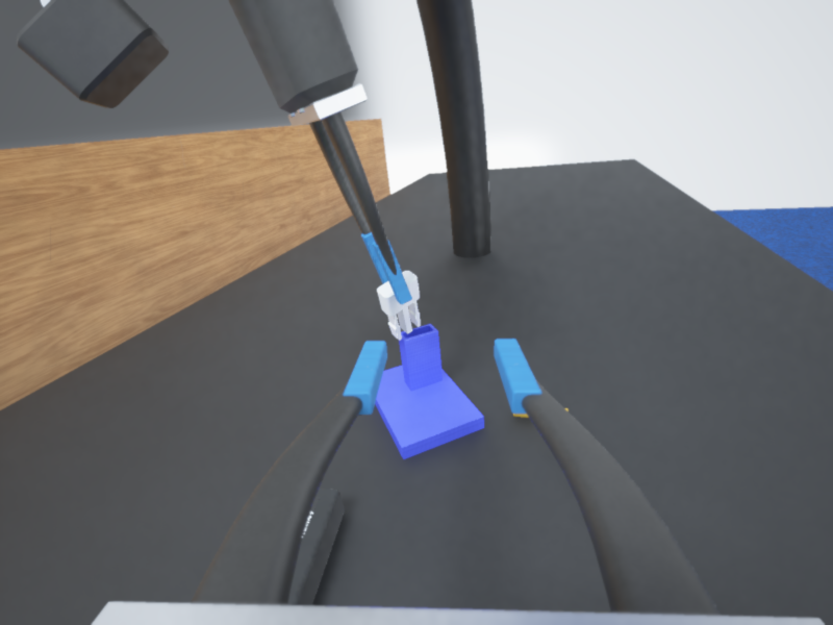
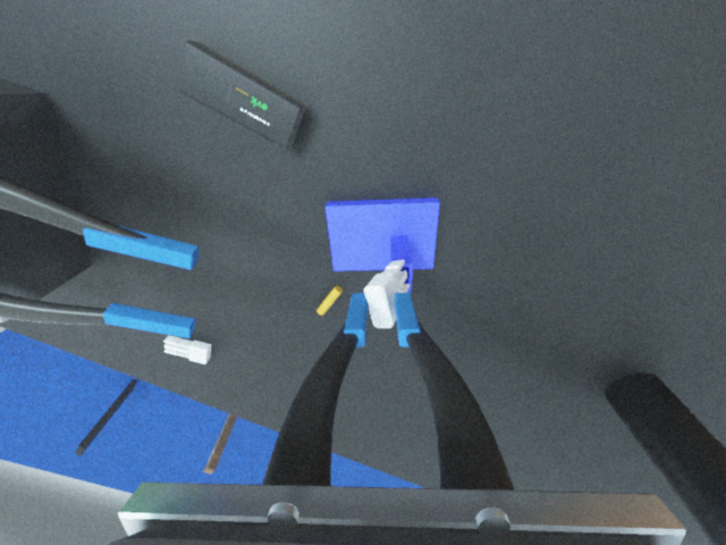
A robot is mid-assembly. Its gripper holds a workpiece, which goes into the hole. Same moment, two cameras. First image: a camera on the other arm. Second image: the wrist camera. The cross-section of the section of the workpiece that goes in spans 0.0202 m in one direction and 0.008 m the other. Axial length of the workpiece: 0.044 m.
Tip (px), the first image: (406, 329)
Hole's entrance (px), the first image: (417, 331)
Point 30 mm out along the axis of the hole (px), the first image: (413, 291)
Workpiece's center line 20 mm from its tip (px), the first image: (402, 309)
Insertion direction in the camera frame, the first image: [0.10, 0.89, 0.44]
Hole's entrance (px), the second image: (402, 280)
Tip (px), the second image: (401, 274)
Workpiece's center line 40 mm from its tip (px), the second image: (380, 305)
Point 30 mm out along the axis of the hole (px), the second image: (406, 310)
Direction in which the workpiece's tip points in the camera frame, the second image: [0.38, -0.40, 0.84]
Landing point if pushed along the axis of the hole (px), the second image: (400, 269)
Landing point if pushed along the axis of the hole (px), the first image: (407, 336)
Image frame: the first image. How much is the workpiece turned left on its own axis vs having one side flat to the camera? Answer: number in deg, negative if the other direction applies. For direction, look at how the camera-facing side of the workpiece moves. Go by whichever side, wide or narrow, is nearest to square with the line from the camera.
-30
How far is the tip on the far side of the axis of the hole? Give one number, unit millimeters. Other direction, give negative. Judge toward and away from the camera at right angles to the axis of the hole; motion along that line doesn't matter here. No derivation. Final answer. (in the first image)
-4.2
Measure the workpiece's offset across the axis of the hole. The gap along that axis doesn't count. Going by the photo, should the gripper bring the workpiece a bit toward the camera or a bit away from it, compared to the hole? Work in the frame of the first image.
A bit away from the camera, 4.2 mm.
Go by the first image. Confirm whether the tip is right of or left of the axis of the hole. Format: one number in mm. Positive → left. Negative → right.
7.5
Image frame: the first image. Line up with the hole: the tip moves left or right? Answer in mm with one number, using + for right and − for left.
7.5
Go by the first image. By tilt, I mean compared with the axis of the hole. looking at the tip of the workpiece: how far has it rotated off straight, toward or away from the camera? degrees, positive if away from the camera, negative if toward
+21°
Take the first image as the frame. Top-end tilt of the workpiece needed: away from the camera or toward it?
The top end needs tilting 21° away from the camera.
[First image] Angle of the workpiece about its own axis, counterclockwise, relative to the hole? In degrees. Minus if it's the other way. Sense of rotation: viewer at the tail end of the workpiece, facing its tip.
15
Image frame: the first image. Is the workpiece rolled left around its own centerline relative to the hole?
No
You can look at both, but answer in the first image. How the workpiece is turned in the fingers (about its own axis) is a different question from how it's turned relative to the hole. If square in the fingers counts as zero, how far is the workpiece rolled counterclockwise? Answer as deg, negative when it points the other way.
13
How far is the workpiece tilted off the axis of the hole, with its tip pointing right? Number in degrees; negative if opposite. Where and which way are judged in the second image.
18
